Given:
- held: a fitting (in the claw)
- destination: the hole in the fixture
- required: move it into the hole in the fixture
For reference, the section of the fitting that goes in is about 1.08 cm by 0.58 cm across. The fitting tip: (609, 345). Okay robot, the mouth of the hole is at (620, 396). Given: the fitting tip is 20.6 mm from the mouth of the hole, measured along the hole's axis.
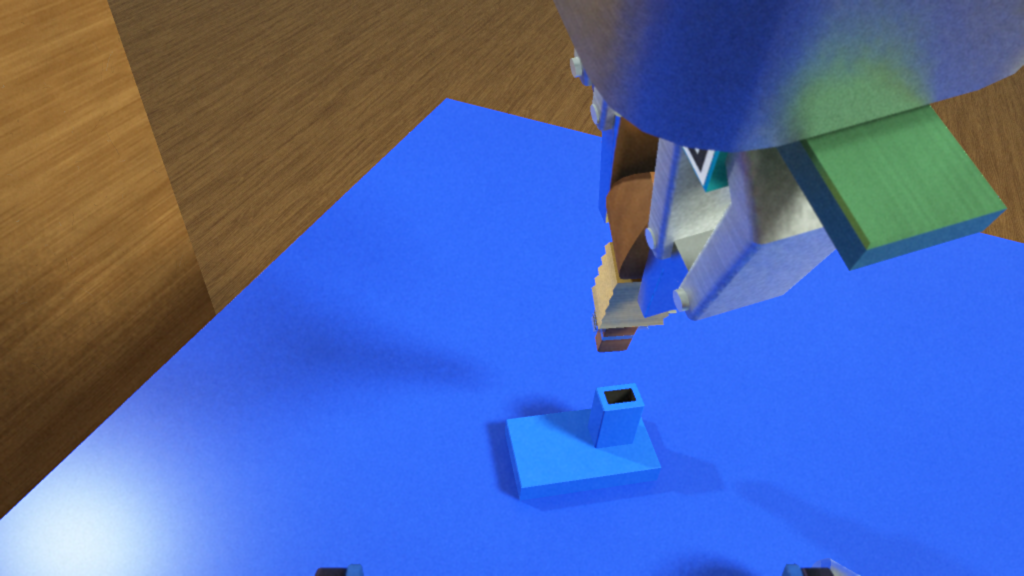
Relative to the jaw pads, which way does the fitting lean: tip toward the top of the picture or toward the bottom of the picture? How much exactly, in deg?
0°
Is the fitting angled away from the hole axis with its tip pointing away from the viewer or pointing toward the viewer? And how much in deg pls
Away, 18°
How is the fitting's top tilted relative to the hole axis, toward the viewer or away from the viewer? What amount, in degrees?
Toward, 18°
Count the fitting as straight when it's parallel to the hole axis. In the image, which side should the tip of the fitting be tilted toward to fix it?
Right
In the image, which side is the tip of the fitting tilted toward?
Left
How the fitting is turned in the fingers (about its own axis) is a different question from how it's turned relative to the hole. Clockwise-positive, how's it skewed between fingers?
+11°
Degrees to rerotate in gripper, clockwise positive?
-11°
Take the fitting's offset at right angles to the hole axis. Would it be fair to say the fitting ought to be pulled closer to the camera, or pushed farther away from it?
pulled
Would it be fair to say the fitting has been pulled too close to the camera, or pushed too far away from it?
pushed
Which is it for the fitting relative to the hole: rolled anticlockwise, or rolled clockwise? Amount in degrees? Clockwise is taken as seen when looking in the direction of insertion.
Clockwise, 5°
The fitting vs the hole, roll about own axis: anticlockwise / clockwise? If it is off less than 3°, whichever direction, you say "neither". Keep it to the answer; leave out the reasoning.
Clockwise
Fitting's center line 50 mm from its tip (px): (639, 278)
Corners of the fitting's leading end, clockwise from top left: (597, 340), (620, 339), (622, 351), (599, 352)
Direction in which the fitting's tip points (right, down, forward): [-0.05, 0.47, 0.88]
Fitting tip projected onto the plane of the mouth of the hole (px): (601, 382)
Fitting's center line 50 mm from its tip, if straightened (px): (634, 236)
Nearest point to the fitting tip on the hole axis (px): (629, 359)
